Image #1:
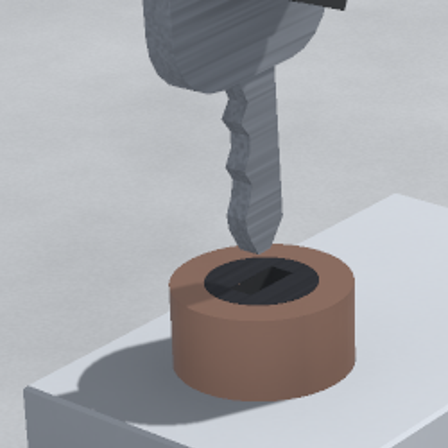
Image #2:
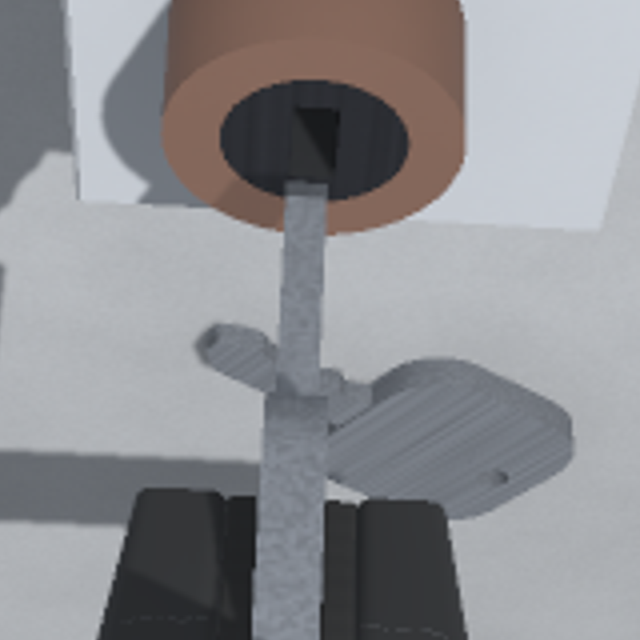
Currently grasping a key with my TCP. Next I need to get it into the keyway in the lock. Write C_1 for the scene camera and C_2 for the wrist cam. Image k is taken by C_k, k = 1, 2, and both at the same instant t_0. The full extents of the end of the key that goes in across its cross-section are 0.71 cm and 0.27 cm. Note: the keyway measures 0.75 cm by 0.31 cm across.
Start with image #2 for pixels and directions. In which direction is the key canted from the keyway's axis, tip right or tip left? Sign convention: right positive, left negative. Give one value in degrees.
1
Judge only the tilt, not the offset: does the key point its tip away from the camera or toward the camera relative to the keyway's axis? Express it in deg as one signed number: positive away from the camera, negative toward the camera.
-1
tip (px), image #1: [255, 248]
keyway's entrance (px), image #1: [261, 280]
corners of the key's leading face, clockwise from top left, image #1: [239, 249], [251, 242], [270, 248], [258, 254]
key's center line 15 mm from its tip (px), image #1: [247, 123]
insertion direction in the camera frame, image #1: [0.04, 0.88, 0.47]
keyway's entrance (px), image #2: [314, 142]
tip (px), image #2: [306, 192]
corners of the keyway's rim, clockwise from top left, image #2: [294, 106], [340, 108], [334, 178], [289, 175]
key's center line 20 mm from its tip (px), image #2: [294, 446]
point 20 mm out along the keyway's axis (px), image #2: [308, 387]
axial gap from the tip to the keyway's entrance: 4.0 mm
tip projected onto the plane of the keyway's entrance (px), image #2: [307, 146]
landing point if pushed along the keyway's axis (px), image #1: [256, 281]
